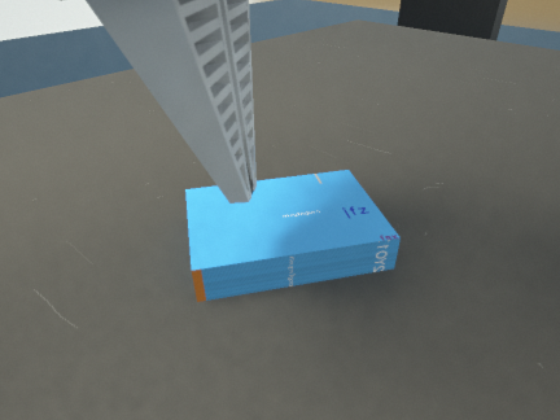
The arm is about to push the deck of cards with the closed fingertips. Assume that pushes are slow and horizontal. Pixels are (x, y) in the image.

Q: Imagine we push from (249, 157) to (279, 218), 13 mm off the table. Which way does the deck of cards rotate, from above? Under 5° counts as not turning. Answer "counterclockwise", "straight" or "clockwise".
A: straight
